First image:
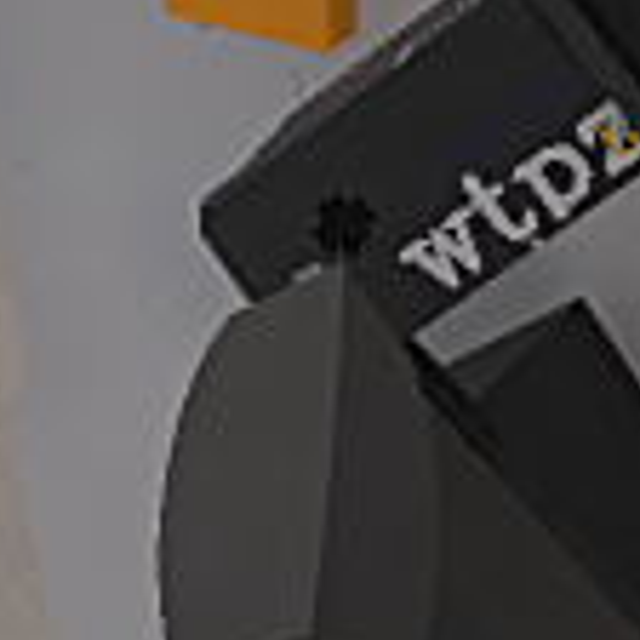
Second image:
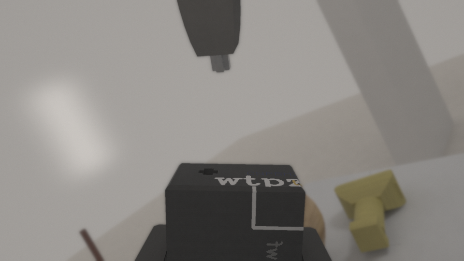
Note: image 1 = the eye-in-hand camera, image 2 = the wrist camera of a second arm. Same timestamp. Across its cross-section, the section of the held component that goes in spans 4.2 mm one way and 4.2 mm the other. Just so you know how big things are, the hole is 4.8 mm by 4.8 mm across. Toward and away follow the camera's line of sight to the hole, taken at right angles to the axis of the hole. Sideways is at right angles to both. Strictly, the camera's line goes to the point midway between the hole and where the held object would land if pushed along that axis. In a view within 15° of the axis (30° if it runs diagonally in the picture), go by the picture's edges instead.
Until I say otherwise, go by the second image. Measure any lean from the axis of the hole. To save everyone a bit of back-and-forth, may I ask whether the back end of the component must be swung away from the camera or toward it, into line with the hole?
Away
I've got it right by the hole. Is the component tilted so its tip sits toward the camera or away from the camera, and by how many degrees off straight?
Tip away from the camera, 18°
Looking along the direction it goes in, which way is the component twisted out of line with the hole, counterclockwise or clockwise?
It's twisted 10° clockwise out of line.
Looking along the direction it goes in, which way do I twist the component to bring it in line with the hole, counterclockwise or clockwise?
Twist it 10° counterclockwise.
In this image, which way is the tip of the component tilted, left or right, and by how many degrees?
Right, 9 degrees
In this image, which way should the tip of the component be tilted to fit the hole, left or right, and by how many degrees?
Left, 9 degrees
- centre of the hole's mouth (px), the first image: [345, 226]
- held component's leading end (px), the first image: [324, 290]
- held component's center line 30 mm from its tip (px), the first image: [293, 614]
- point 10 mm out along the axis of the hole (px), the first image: [325, 259]
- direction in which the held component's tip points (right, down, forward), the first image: [-0.05, -0.68, 0.73]
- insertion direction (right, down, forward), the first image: [0.03, -0.40, 0.92]
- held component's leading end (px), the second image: [221, 69]
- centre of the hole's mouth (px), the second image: [208, 171]
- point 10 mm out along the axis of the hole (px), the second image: [208, 132]
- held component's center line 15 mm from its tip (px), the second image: [211, 3]
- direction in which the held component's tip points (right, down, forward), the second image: [0.13, 0.86, 0.50]
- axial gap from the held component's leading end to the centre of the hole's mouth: 25 mm
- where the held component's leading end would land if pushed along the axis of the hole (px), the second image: [221, 171]
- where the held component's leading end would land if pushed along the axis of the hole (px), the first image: [375, 200]
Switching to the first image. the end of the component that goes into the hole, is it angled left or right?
left
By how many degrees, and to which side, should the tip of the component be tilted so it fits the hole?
14° to the right
